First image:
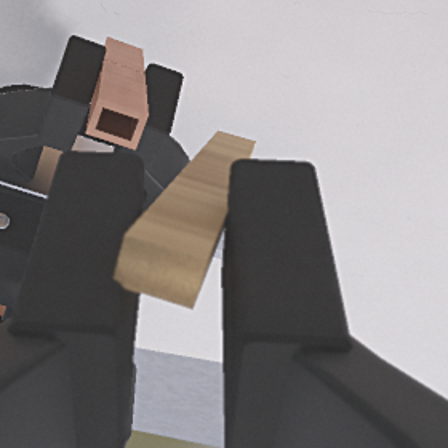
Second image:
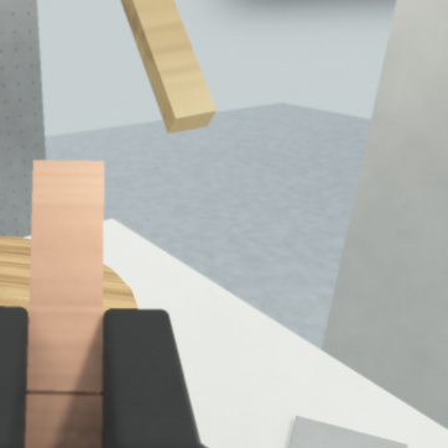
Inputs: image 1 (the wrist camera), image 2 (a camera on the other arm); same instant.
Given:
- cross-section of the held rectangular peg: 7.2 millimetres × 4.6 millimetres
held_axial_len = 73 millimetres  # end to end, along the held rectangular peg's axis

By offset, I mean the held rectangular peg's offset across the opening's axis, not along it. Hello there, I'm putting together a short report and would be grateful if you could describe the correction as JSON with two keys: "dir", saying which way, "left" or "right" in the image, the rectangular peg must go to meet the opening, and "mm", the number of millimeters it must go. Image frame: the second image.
{"dir": "left", "mm": 19.6}

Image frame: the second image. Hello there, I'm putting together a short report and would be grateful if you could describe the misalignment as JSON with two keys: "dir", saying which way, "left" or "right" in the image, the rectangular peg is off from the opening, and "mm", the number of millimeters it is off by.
{"dir": "right", "mm": 19.6}

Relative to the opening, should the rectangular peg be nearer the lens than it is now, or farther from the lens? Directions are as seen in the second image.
Nearer

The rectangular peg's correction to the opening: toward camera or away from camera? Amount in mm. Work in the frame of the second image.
Toward camera, 8.8 mm.

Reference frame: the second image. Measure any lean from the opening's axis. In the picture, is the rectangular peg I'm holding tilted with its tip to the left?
No

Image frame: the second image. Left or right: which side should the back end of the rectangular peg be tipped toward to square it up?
Right

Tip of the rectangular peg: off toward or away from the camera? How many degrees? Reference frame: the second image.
Toward, 4°

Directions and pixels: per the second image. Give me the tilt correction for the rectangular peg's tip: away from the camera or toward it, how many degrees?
Away from the camera, 4°
